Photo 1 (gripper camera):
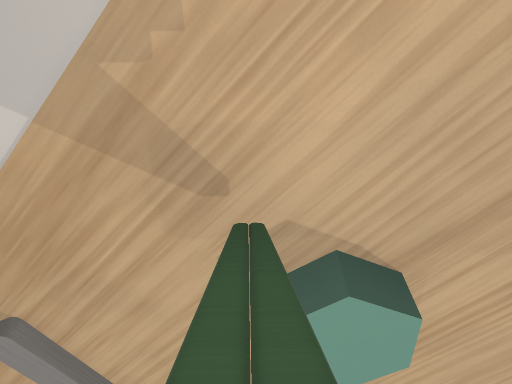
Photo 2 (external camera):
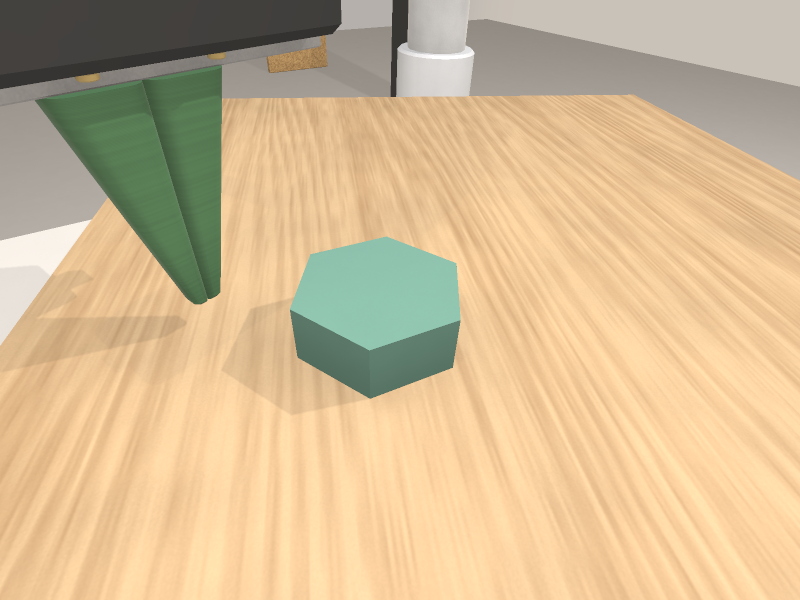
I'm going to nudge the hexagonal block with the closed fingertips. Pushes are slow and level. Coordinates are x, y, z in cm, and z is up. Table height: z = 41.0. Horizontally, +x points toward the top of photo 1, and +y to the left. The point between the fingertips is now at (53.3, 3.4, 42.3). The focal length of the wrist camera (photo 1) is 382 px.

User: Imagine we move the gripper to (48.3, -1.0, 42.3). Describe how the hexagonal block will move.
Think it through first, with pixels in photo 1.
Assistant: The push goes from (248, 230) to (354, 317).
In photo 1, it goes mostly right.
The center of mass is at (338, 324).
The push's line passes above the center of mass.
Pushing right, above the center of mass, turns it clockwise.
Answer: It slides, and turns clockwise by about 30° (seen from above).
